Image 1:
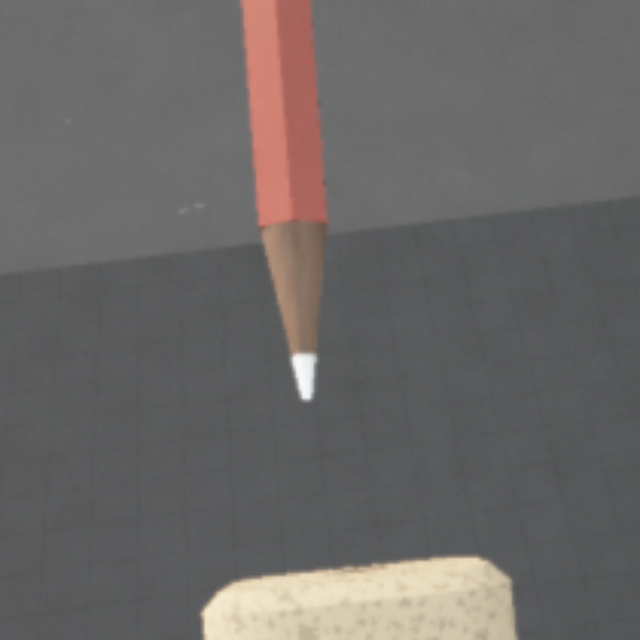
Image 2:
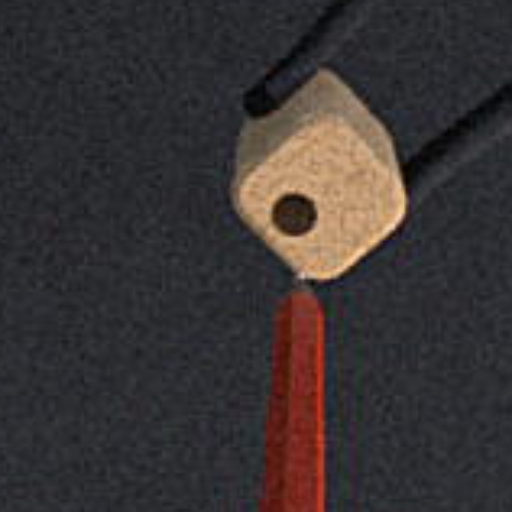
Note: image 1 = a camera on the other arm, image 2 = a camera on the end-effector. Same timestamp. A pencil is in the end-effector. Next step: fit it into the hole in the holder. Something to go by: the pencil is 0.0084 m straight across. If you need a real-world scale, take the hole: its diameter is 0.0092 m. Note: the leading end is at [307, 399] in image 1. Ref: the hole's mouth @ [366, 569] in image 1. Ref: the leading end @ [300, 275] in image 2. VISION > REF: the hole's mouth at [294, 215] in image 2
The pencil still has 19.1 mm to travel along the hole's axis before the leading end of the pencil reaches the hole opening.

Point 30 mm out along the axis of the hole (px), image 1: [338, 292]
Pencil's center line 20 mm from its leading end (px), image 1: [293, 218]
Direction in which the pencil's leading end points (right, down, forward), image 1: [0.08, 1.00, -0.04]
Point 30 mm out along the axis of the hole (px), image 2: [294, 270]
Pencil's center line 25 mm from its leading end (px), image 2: [298, 328]
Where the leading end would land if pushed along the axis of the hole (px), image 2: [299, 239]
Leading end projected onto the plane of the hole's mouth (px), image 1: [324, 572]
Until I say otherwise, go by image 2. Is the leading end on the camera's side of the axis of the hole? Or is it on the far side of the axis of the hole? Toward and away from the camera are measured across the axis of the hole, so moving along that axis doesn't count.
Far side
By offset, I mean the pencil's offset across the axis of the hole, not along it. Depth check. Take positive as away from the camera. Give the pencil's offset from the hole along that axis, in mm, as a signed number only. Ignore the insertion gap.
+5.2
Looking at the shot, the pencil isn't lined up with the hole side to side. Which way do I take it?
Left
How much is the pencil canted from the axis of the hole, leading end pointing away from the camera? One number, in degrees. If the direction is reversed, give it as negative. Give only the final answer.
1
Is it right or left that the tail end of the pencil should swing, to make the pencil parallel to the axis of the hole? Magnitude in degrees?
1 deg right
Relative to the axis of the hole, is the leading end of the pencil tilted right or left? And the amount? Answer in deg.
1 deg right
